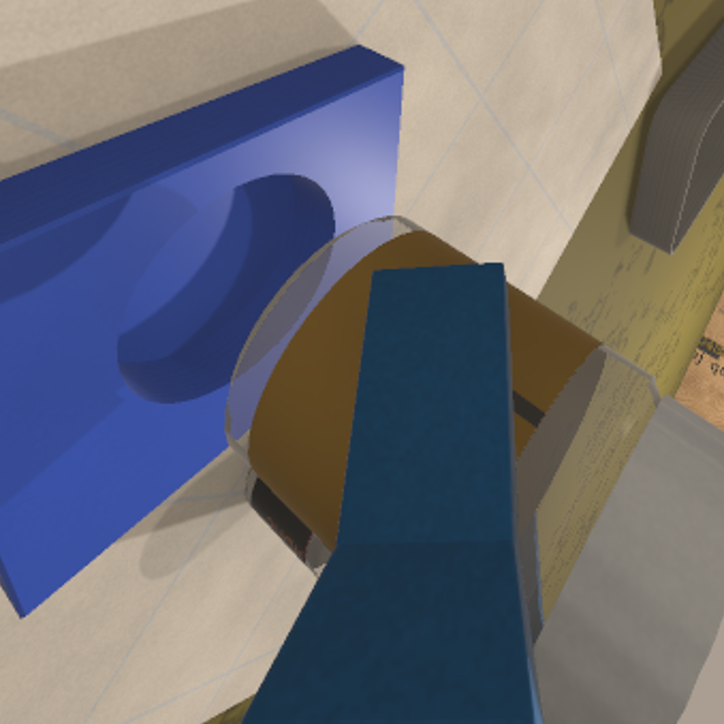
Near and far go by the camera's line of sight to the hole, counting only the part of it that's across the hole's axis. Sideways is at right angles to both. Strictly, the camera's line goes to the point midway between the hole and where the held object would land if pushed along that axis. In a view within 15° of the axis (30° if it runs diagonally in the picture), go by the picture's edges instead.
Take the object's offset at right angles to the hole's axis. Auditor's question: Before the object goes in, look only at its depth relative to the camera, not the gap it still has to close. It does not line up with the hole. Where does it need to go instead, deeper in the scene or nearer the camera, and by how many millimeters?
Deeper in the scene, 9.8 mm
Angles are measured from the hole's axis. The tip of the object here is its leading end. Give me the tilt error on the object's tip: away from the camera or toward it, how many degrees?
Toward the camera, 3°
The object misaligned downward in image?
No
